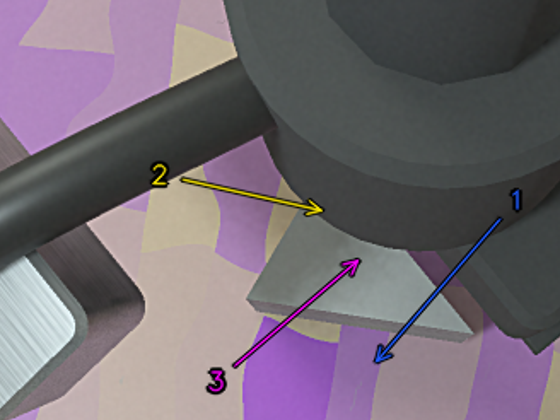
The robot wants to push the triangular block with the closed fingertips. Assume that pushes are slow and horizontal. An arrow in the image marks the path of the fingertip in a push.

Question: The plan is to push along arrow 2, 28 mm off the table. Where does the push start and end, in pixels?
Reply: From [182, 179] to [321, 210]

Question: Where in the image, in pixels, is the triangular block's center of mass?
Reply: [349, 271]

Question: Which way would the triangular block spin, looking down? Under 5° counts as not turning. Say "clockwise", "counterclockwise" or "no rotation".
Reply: clockwise
